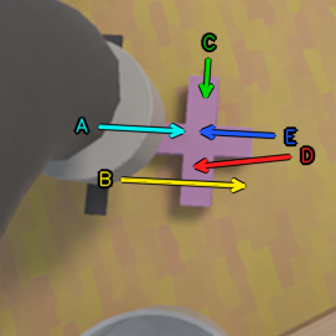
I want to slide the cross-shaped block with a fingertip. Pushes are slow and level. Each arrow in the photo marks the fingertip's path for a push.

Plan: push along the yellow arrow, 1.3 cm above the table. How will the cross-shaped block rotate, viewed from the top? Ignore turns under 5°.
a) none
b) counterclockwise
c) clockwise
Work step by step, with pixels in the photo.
The push goes from (122, 179) to (243, 185).
In the photo, it goes mostly right.
The center of mass is at (200, 141).
The push's line passes below the center of mass.
Pushing right, below the center of mass, turns it counterclockwise.
Answer: b
